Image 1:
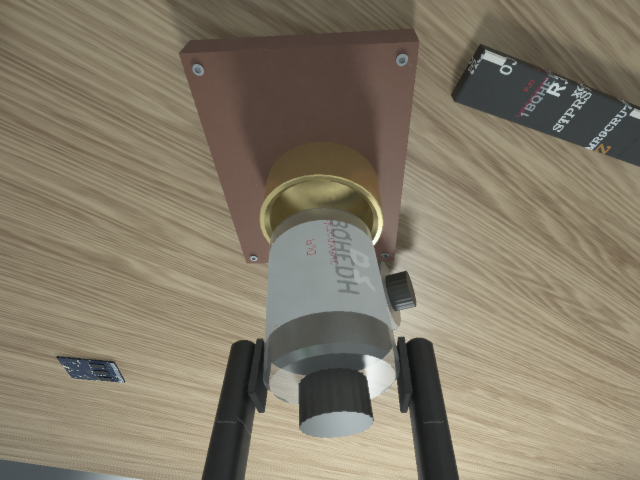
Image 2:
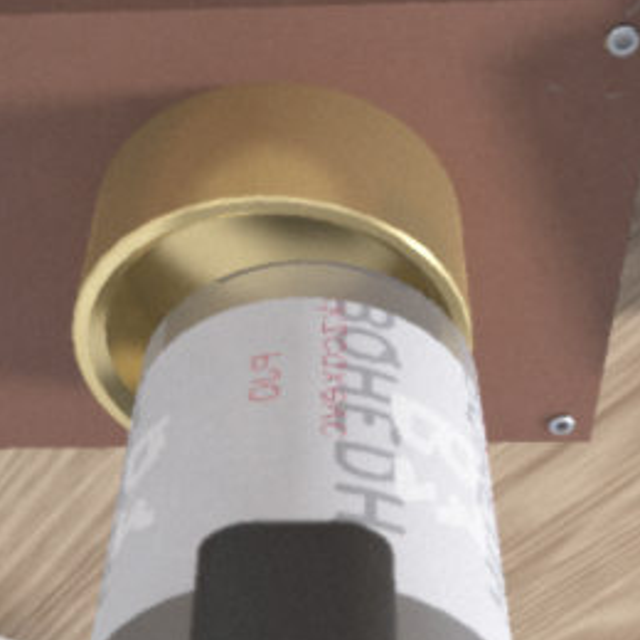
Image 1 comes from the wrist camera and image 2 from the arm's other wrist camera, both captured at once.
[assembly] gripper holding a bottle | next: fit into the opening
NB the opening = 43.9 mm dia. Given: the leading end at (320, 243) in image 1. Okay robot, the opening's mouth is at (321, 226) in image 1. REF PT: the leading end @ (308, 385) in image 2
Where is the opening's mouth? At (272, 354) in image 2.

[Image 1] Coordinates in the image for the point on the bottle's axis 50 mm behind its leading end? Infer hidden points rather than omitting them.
(330, 353)

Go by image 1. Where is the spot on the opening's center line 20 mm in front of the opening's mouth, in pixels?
(319, 262)

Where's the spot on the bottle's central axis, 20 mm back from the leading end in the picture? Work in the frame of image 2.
(305, 502)

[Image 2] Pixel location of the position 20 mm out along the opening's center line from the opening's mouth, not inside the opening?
(265, 476)

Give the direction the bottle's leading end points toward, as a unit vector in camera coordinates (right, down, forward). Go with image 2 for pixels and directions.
[0.03, -0.65, 0.76]

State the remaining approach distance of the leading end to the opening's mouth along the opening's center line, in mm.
5.3 mm

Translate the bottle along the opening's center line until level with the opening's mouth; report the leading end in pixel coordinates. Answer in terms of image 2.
(309, 355)

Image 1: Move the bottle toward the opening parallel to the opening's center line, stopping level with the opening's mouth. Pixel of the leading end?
(321, 234)

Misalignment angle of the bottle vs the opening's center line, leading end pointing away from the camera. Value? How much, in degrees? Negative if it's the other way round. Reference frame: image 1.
0.5

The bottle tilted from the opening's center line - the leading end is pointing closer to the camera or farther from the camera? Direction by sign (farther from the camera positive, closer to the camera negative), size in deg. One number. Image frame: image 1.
0.5

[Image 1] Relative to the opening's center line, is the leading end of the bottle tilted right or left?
Left

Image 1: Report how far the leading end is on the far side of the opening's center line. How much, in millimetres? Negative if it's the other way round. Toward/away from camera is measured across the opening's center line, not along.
4.8

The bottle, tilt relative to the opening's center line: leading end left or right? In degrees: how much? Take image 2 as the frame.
Right, 0.4°
